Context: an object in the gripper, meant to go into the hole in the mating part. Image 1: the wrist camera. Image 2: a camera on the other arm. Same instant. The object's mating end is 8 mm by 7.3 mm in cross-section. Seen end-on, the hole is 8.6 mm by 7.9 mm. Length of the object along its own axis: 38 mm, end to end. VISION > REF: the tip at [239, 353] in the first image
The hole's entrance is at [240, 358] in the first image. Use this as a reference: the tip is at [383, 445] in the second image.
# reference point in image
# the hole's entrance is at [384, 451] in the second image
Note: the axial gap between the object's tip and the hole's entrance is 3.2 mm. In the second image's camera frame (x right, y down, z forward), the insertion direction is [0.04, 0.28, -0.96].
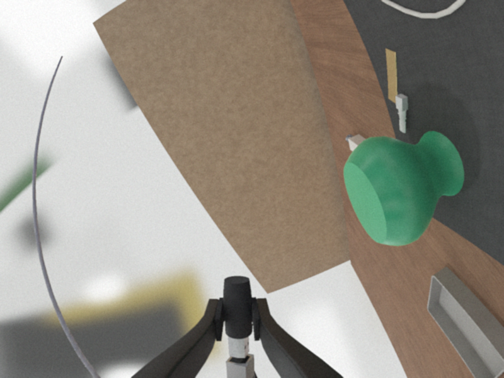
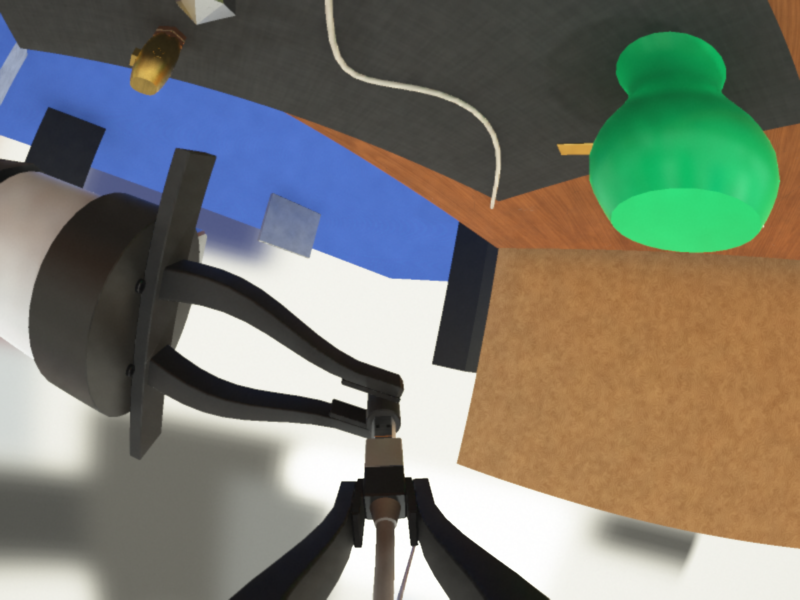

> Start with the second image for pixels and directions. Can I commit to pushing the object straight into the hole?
Yes. It's lined up and straight, so guide it straight in.
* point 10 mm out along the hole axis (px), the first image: [239, 341]
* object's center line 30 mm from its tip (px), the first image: [237, 297]
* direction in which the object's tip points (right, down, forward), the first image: [0.02, 1.00, -0.04]
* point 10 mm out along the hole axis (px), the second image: [384, 433]
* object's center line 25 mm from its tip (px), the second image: [383, 405]
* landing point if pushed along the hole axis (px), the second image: [383, 451]
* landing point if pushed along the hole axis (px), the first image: [240, 358]
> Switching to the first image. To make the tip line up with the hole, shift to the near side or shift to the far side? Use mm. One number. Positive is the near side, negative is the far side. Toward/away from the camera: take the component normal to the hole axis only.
0
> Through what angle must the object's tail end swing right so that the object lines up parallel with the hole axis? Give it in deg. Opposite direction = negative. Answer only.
0.0
